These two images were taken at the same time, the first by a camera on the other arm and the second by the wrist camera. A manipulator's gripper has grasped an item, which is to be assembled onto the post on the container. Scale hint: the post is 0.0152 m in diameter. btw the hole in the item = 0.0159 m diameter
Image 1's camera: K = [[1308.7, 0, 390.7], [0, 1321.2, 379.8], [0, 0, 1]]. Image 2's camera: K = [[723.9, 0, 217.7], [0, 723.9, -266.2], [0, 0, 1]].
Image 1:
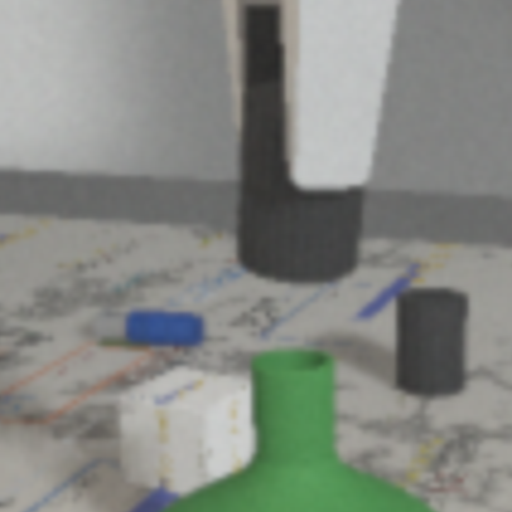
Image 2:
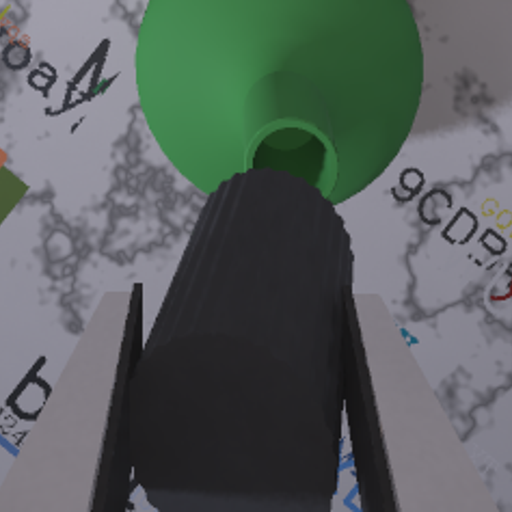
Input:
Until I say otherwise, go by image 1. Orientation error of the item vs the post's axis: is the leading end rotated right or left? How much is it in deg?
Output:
left, 4°
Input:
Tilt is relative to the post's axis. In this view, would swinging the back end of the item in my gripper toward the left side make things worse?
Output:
No
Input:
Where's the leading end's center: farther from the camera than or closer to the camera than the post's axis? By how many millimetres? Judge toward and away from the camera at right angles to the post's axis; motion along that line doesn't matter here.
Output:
closer, 3.7 mm
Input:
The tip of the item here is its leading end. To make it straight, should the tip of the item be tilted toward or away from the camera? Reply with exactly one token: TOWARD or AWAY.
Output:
TOWARD
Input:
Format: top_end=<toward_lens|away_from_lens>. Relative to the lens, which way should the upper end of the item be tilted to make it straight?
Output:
top_end=away_from_lens
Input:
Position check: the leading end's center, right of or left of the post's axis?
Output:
right
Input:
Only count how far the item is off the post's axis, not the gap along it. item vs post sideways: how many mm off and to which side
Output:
1.1 mm, right
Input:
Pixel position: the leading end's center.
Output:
(297, 258)
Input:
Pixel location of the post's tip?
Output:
(293, 359)
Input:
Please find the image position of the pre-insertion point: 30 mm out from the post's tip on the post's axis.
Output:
(290, 191)
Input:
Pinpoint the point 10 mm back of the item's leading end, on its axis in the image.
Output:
(300, 204)
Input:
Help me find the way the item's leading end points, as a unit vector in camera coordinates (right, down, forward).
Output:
[-0.09, 0.87, 0.49]
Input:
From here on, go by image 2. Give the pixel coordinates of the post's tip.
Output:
(291, 167)
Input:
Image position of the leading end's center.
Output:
(273, 248)
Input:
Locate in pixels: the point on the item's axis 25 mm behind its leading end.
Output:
(232, 417)
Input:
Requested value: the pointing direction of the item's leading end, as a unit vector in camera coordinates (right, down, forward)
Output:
[0.23, 0.03, 0.97]
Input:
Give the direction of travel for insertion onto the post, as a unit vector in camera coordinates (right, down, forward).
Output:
[0.03, 0.03, 1.00]
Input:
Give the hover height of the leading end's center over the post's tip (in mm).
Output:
19.1 mm
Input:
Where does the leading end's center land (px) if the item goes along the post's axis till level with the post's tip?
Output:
(267, 166)
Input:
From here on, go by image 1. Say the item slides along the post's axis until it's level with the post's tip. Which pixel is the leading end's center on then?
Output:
(299, 365)
